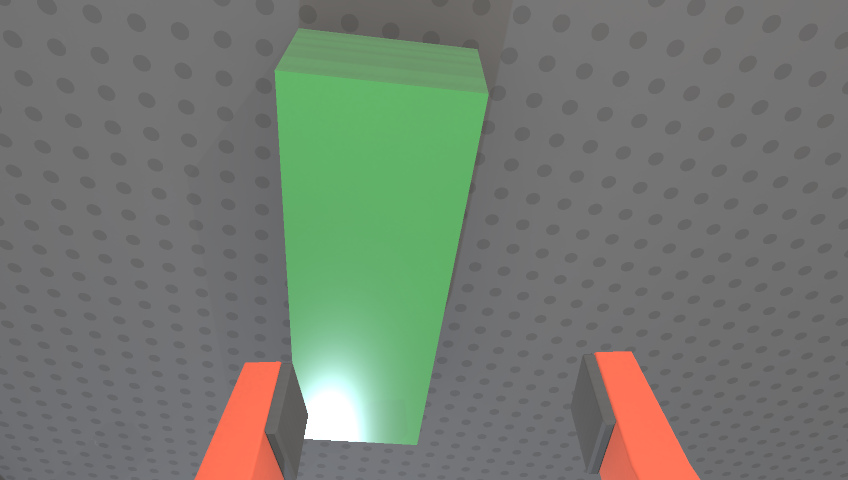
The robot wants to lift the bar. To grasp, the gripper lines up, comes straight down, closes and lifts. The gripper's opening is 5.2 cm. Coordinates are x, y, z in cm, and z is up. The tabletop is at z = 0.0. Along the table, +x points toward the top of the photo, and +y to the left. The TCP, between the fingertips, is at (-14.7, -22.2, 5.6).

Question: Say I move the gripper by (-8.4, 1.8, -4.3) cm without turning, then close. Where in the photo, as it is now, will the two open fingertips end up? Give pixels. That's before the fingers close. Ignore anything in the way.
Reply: (307, 430) and (454, 426)

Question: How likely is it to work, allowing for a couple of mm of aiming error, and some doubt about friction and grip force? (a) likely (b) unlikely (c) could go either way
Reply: b

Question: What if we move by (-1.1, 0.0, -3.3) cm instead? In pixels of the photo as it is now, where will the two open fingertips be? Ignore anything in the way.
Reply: (330, 304) and (537, 298)

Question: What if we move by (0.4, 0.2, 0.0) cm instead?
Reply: (285, 377) and (566, 369)
